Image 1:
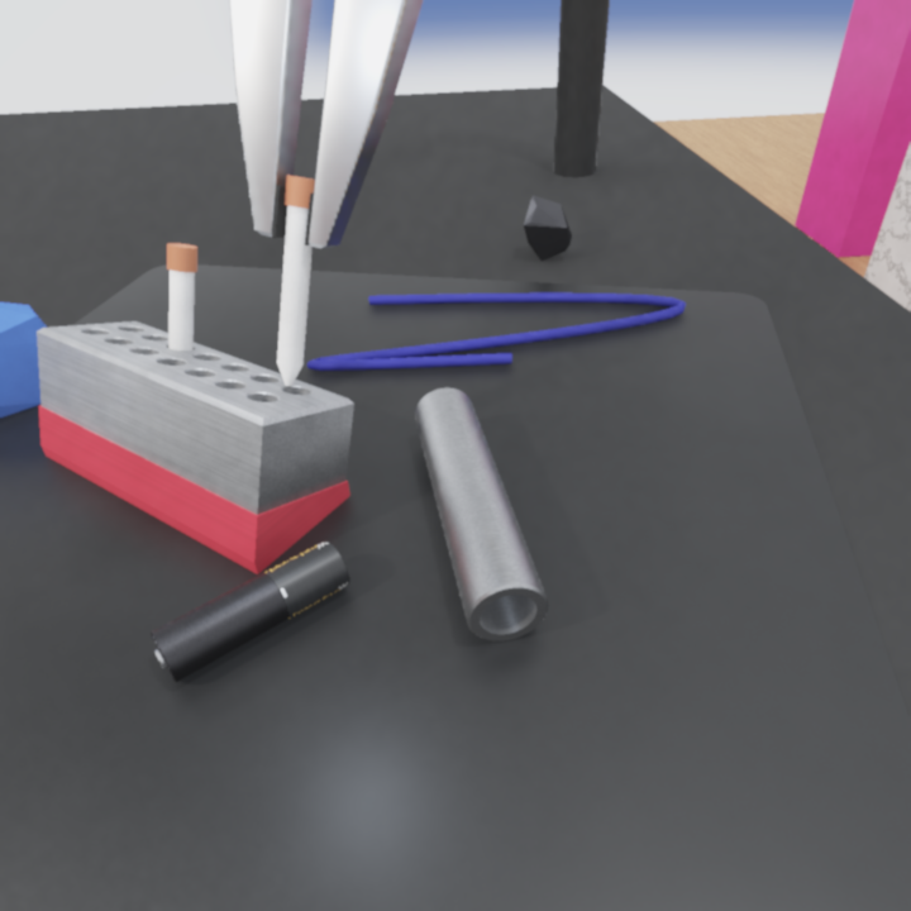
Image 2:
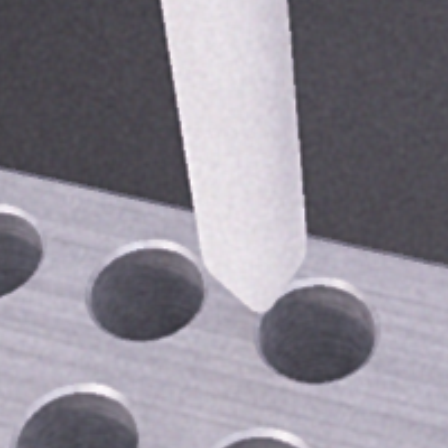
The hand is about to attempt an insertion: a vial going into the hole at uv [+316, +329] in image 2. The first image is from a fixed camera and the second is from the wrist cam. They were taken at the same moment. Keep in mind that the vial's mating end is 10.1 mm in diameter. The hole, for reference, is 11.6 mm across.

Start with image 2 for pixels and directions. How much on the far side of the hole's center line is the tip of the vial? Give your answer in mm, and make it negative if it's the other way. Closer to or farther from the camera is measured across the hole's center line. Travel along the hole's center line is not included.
+3.9
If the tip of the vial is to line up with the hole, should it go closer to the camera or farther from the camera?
closer
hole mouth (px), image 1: [296, 390]
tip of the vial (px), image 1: [288, 385]
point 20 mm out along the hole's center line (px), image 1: [300, 341]
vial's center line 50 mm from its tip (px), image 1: [297, 260]
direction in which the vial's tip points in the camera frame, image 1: [-0.16, 0.92, 0.35]
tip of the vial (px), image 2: [260, 301]
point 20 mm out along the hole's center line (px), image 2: [306, 201]
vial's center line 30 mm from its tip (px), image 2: [236, 98]
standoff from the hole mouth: 0.1 mm
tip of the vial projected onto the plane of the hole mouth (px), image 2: [261, 302]
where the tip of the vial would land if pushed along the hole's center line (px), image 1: [288, 385]
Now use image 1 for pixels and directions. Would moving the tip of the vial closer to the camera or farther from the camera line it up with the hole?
closer
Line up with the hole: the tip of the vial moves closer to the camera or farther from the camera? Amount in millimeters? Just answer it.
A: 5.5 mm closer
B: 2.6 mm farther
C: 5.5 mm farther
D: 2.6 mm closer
A
